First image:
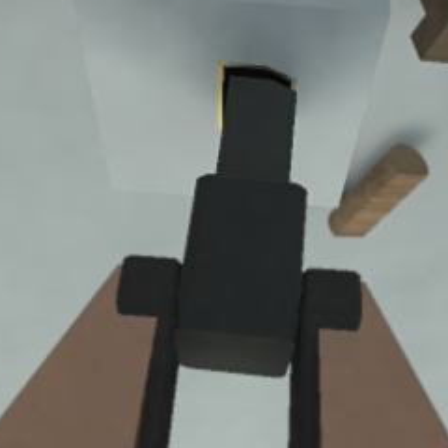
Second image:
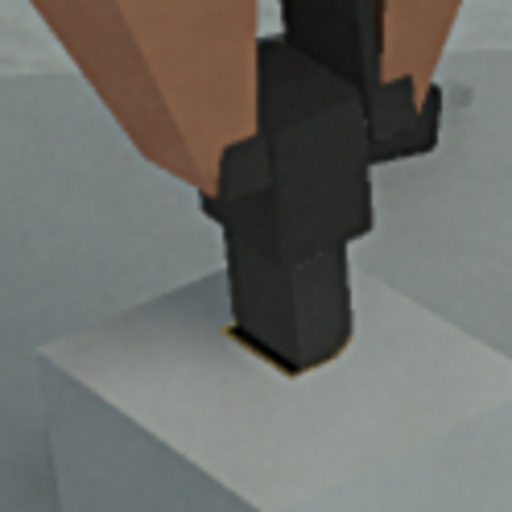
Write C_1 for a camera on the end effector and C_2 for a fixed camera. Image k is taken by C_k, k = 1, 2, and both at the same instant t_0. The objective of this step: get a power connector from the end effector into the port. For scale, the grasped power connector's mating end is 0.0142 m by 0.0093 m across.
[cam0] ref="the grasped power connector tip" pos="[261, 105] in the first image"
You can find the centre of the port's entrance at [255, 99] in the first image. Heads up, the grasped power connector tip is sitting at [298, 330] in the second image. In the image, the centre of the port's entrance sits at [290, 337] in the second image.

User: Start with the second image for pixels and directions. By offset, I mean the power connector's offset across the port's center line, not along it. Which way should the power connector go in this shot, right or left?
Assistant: It should go left.

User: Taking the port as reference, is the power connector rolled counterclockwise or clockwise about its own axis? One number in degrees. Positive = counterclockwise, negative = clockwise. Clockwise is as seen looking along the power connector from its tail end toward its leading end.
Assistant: 0

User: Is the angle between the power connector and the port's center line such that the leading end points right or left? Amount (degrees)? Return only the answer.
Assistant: 1° left

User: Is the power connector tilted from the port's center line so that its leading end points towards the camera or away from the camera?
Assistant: Away

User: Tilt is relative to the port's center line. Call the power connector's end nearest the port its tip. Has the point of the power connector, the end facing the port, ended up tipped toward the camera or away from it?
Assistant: Away from it

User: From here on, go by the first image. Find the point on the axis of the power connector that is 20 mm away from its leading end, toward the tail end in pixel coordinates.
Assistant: [246, 239]

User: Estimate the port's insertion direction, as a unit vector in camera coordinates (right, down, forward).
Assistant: [0.06, -0.76, 0.65]

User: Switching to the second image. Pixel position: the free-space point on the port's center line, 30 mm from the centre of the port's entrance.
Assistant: [264, 115]

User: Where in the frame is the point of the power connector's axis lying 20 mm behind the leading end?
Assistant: [284, 189]

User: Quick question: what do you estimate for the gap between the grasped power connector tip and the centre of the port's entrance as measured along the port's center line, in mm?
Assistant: 0.8

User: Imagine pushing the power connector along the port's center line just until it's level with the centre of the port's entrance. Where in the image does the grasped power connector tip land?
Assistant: [299, 336]

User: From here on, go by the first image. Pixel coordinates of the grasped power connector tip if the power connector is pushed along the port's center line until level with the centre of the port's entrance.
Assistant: [262, 101]
